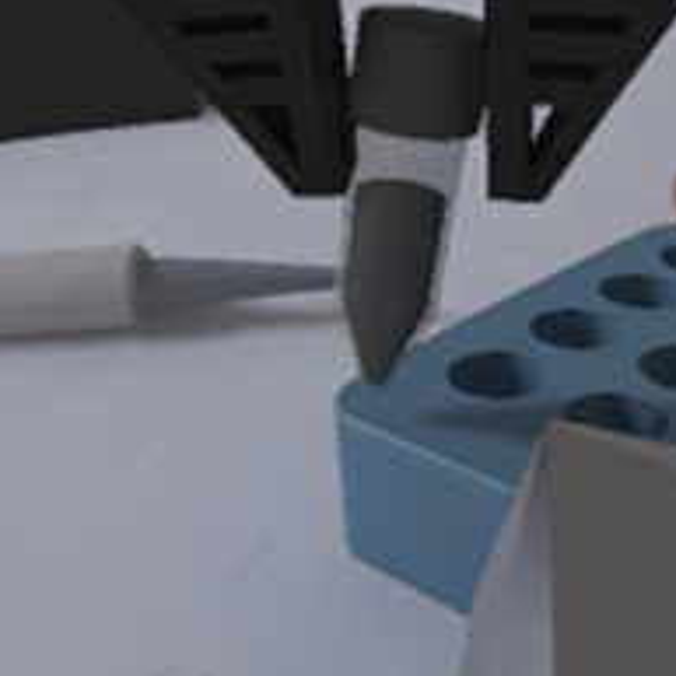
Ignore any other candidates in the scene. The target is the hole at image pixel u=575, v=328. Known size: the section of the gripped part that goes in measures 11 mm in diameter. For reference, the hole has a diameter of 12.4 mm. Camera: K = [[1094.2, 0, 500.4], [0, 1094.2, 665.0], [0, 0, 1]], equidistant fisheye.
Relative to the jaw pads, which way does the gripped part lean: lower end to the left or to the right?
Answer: left
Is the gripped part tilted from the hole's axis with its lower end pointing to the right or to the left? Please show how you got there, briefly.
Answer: Lower end at (373, 386)
30 mm back along its center line: (411, 129)
If it were straight, that would be at (361, 124)
The difference has a component of 50.0 px to the right
At about 10.25 px/mm, that's 50.0 / 10.25 = 4.9 mm
Its top leans asin(4.9 / 30) = 9° that way, so its lower end points to the left
So: left
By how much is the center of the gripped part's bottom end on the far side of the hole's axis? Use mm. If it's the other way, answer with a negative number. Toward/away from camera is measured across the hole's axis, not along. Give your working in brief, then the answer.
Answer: Lower end at (373, 386), hole at (575, 328)
Gap along the axis ≈ 3.9 mm
Pushed straight in, it lands at (375, 416)
Its miss has a component of 89.2 px nearer to the camera
Scale that way ≈ 3.82 px/mm
Offset = 89.2 / 3.82 = 23.4 mm
So: -23.4
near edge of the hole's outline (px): (579, 349)
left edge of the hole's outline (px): (528, 327)
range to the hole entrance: 14.5 cm
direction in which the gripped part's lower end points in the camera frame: [-0.18, 0.70, 0.69]
